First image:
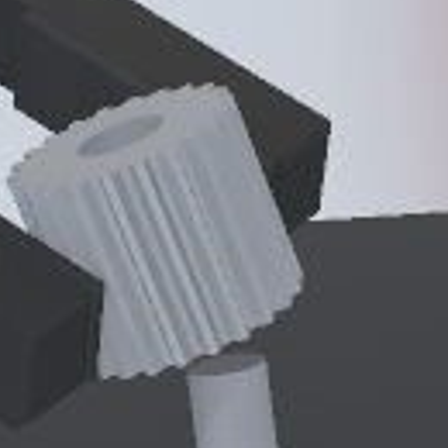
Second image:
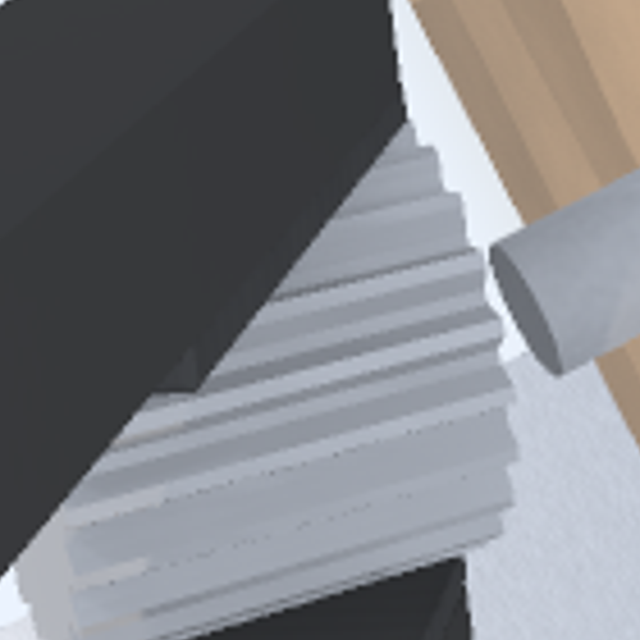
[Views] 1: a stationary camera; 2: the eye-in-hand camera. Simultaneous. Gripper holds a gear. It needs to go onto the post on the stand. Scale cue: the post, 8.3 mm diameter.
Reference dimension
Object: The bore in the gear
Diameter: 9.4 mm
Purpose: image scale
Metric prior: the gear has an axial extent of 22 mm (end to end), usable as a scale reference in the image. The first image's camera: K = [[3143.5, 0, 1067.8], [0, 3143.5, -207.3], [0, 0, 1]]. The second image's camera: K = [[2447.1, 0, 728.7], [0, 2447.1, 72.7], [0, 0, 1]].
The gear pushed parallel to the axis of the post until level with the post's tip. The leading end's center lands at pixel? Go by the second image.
[516, 278]
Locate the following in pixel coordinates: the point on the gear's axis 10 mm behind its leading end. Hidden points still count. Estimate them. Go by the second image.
[247, 371]
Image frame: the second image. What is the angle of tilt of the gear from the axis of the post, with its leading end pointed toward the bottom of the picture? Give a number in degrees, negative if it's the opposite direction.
12
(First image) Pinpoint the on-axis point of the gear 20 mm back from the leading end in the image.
[128, 156]
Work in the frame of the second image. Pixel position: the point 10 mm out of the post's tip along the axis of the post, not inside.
[363, 395]
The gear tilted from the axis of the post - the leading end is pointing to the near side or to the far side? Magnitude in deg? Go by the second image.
far side, 9 degrees
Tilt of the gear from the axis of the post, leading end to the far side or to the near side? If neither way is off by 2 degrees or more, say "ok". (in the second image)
far side
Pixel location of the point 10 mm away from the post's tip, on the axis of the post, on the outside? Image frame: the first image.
[214, 275]
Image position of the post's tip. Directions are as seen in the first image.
[226, 364]
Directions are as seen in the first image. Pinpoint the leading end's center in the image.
[194, 319]
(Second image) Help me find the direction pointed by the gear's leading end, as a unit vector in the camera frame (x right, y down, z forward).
[0.88, -0.20, 0.44]
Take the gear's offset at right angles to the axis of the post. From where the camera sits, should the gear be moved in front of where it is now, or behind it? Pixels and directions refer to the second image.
behind
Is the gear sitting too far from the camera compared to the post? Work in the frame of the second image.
No
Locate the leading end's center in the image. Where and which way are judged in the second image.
[425, 325]
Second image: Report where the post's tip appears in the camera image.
[524, 311]
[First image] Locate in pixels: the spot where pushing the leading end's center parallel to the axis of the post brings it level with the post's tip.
[201, 370]
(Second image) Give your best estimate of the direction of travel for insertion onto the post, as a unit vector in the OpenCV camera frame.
[0.85, -0.43, 0.31]
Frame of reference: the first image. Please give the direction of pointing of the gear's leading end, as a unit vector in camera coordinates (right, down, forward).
[0.28, 0.92, 0.28]
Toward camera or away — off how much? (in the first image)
1 mm toward the camera.
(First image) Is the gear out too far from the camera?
No
